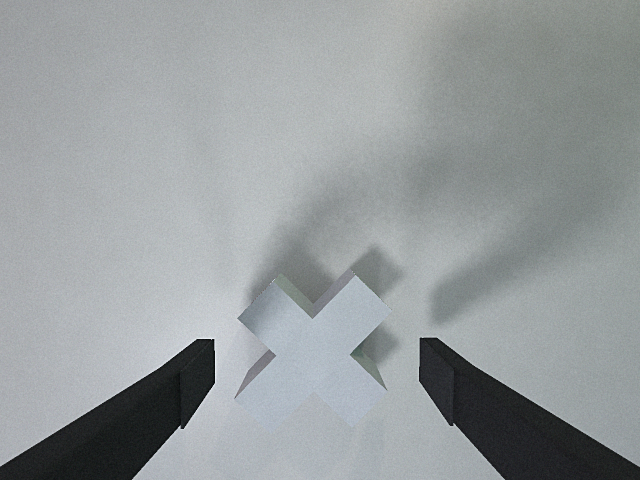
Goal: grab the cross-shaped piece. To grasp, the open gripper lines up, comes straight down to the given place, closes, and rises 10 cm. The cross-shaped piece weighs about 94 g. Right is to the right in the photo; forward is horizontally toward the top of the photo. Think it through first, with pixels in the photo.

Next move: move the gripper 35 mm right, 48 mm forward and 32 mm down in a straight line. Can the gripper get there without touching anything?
Path of the gripper's tip: (317, 360) to (375, 256)
Height above the table: 33 mm to 1 mm
After 19 mm, a finger hits the cross-shaped piece at (237, 318).
Answer: No
